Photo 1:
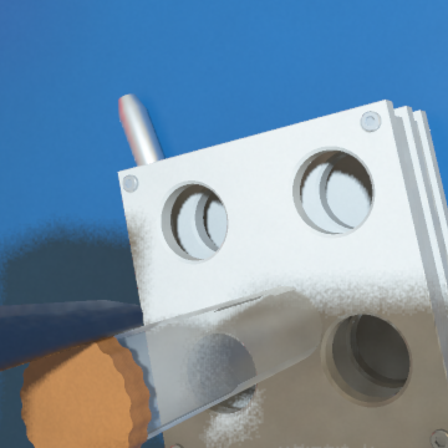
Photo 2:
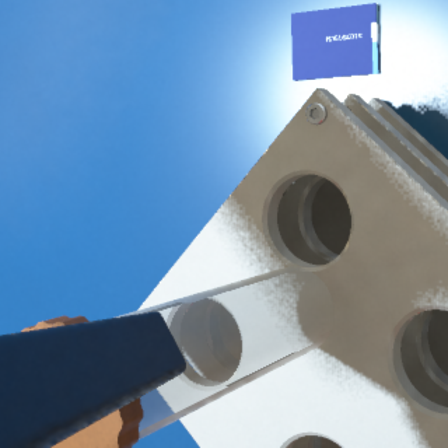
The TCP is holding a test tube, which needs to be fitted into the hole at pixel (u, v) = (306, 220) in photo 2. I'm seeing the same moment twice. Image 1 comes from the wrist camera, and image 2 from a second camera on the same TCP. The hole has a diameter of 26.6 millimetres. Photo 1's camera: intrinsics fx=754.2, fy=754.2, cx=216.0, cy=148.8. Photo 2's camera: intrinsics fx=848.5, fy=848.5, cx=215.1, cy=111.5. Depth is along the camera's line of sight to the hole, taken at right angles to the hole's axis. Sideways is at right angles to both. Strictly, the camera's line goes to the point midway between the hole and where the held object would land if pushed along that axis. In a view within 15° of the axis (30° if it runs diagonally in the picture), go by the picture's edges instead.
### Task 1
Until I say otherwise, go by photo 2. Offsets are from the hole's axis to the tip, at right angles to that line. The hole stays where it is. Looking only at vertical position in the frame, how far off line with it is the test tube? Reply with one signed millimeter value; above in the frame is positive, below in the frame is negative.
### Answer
-23 mm
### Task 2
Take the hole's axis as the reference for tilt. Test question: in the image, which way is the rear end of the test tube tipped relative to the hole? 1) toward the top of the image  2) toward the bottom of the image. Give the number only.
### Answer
2
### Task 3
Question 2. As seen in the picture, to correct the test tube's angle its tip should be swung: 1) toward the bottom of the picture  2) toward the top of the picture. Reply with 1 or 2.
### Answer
1
